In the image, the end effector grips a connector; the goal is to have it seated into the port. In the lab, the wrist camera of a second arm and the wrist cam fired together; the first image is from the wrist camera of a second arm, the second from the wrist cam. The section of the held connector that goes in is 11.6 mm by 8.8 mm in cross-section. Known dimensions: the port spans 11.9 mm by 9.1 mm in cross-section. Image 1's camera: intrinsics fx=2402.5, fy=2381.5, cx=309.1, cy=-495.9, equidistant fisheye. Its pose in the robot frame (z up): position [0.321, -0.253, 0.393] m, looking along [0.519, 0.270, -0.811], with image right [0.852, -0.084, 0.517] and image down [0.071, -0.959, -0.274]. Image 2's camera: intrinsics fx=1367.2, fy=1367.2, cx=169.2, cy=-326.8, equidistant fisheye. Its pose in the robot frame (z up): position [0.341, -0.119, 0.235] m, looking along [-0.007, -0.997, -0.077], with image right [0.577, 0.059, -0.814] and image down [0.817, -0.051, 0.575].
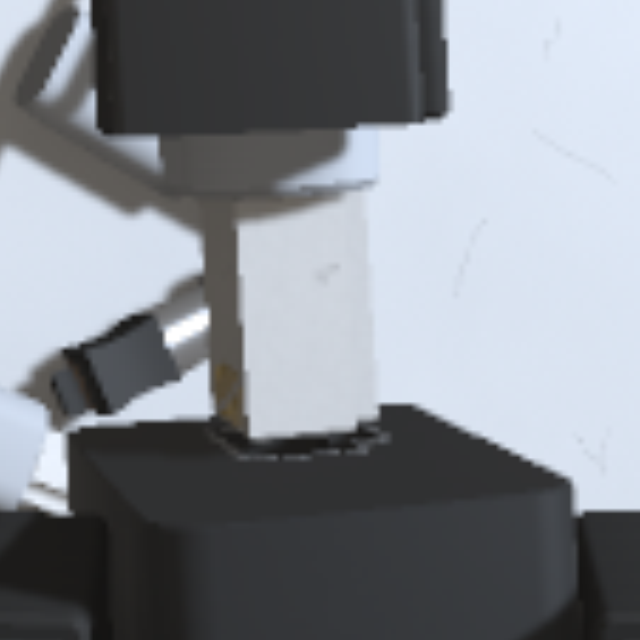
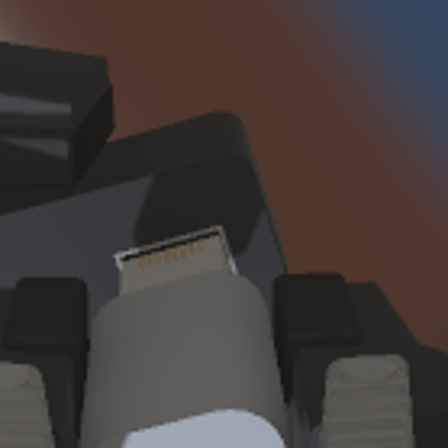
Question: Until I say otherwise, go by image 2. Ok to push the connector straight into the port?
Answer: Yes. It's lined up and straight, so slide it straight in.

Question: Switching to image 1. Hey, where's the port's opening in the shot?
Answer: (284, 440)

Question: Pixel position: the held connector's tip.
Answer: (282, 422)

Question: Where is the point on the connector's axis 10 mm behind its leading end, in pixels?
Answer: (273, 267)

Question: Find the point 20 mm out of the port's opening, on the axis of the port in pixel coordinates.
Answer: (266, 126)

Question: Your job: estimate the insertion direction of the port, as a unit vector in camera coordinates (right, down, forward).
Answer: [0.05, 0.97, -0.22]

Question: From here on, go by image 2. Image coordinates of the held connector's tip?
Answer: (178, 272)

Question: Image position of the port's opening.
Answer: (177, 269)

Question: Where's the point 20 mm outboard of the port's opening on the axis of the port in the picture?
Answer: (180, 345)

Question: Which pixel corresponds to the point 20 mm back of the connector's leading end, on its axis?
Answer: (181, 349)

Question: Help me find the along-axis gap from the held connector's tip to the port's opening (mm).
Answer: 1.1

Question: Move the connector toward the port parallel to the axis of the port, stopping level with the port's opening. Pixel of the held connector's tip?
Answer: (178, 268)

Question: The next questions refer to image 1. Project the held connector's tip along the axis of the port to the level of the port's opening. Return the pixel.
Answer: (283, 439)
